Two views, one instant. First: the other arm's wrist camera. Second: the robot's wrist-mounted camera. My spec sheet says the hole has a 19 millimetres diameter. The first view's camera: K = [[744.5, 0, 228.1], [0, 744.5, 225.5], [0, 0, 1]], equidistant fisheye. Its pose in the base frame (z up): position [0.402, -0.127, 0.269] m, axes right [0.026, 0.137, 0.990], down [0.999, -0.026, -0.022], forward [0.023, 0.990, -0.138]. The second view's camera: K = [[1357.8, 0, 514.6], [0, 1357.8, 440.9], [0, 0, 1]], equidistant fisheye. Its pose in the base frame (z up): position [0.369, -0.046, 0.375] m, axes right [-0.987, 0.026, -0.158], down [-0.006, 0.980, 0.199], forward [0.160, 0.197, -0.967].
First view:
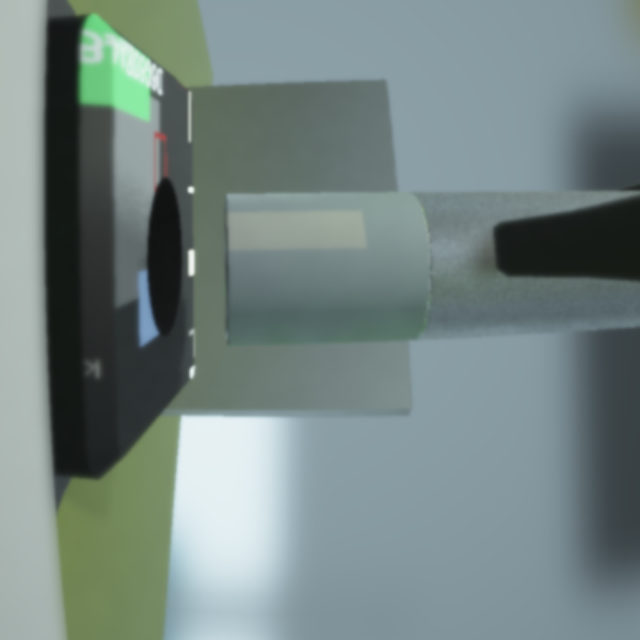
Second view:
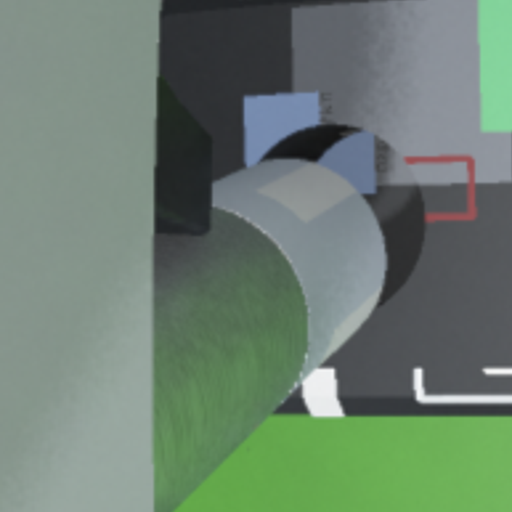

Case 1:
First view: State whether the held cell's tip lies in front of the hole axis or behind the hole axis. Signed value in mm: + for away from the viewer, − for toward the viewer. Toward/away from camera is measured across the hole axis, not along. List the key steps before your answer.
The first view: tip at [224, 270], hole at [166, 256]
The second view: tip at [291, 255], hole at [330, 221]
Let g be the gap along the axis, d the offset away from the first view's camera, and s the offset downward in the first view
s ≈ 1.5 mm
In the first view it looks 7.1 mm out along the axis: 0.98 g + 0.22 d = 7.1
In the second view it looks 2.6 mm across the axis (down is positive): 0.98 d - 0.17 s = 2.6
Solving: g = 6.6 mm, d = 2.9 mm
=> 2.9

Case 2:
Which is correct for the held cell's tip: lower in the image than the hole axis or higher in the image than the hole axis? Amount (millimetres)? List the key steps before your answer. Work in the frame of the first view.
Tip at [224, 270], hole at [166, 256]
Gap along the axis ≈ 6.6 mm
Pushed straight in, it lands at [171, 269]
Its miss has a component of 12.8 px toward the bottom of the picture
Scale that way ≈ 8.31 px/mm
Offset = 12.8 / 8.31 = 1.5 mm
=> 1.5 mm lower

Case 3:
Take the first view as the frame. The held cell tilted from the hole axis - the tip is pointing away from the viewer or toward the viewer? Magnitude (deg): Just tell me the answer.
8° toward

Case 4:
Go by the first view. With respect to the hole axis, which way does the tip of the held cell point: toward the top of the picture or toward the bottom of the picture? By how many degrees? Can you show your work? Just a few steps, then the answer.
Tip at [224, 270]
30 mm back along its center line: [464, 264]
If it were straight, that would be at [473, 270]
The difference has a component of 5.7 px toward the top of the picture
At about 8.17 px/mm, that's 5.7 / 8.17 = 0.7 mm
Its rear end leans asin(0.7 / 30) = 1° that way, so its tip points toward the bottom of the picture
=> 1° down

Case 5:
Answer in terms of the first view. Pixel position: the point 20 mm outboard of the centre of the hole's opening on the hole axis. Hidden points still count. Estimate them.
[336, 257]

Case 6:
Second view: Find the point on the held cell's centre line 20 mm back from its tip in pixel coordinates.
[211, 310]

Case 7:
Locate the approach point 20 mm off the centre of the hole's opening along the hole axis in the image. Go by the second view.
[255, 232]

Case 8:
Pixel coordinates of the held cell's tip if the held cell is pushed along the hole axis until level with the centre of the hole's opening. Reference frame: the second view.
[314, 251]

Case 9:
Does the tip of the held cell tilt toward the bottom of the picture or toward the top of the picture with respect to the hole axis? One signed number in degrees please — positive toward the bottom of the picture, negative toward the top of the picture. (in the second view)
-9

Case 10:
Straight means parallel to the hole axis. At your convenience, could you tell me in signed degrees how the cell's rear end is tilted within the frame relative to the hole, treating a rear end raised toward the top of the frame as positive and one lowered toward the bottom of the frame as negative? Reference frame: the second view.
-9°
